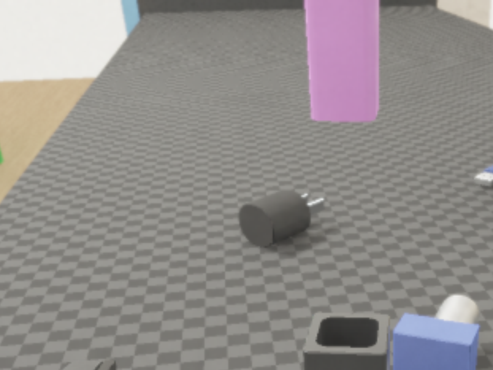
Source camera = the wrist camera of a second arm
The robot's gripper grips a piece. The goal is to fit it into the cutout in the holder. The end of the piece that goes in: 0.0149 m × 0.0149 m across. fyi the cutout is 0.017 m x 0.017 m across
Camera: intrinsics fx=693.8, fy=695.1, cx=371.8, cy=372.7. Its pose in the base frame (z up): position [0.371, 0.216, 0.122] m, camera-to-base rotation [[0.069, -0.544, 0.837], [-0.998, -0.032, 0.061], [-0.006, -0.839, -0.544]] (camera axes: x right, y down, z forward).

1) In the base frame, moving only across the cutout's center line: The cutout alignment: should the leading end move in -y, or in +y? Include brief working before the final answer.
Move right ≈ -1.0 mm, along [0.11, -0.99, 0.00]
Move away from the camera ≈ -1.6 mm, along [0.99, 0.11, 0.00]
y: -1.0 × -0.99 + -1.6 × 0.11 = 0.8 mm
Final answer: +y

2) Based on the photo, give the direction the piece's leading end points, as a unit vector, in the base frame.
[0.05, 0.00, -1.00]

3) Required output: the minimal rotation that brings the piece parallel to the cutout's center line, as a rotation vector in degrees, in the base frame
[0, 3, 0]

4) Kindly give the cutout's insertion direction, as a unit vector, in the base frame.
[0.00, 0.00, -1.00]

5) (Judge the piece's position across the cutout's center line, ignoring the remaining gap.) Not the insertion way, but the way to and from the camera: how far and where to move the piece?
1.6 mm closer to the camera

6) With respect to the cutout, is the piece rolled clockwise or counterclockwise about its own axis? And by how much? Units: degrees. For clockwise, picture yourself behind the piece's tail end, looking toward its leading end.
1° clockwise

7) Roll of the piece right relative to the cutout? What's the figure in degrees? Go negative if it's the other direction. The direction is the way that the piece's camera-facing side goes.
-1

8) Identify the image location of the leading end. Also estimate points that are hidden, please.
(346,112)

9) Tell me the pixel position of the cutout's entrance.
(348,331)

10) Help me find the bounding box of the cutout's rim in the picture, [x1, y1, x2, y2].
[314, 316, 380, 348]

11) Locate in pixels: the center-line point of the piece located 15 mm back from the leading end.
(344,43)

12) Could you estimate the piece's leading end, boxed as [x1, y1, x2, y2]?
[309, 102, 379, 121]

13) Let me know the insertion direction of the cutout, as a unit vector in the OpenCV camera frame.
[0.01, 0.84, 0.54]

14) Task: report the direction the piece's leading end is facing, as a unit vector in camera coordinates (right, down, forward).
[0.01, 0.81, 0.59]

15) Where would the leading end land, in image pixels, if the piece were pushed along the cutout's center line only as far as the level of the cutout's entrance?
(351,328)
